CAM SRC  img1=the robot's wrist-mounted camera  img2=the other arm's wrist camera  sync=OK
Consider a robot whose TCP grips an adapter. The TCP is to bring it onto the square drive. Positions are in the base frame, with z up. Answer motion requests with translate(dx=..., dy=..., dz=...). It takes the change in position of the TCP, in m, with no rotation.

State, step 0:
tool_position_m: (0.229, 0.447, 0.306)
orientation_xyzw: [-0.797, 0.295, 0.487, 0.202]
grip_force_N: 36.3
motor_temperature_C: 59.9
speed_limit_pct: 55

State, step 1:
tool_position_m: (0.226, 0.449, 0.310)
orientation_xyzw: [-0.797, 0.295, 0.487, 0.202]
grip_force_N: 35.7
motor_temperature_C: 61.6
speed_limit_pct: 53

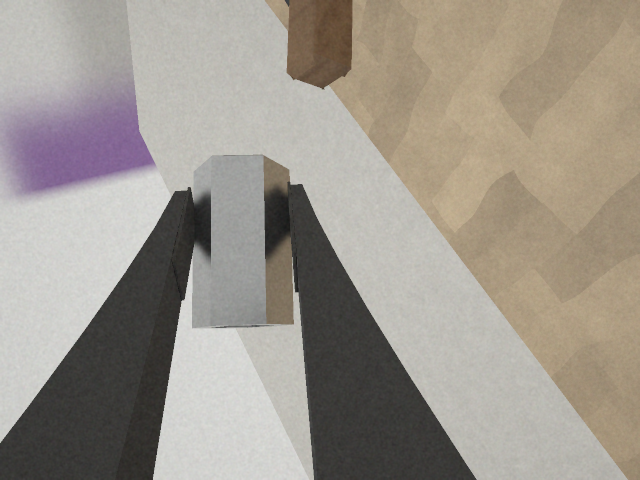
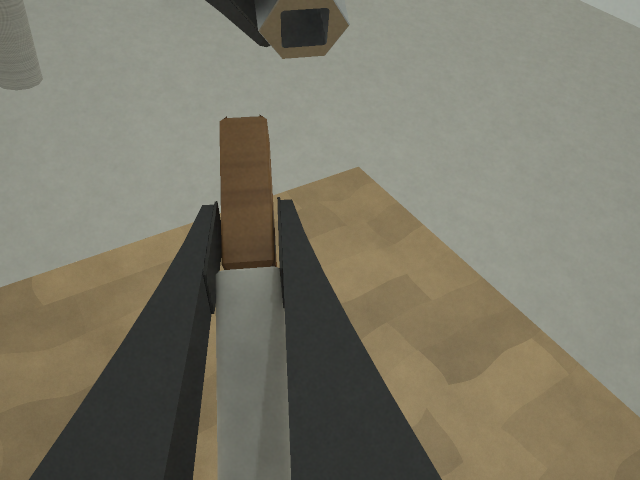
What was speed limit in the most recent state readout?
53%
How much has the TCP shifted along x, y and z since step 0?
(-0.003, 0.002, 0.004)
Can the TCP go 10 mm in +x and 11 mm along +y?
translate(dx=0.010, dy=0.011, dz=0.000)
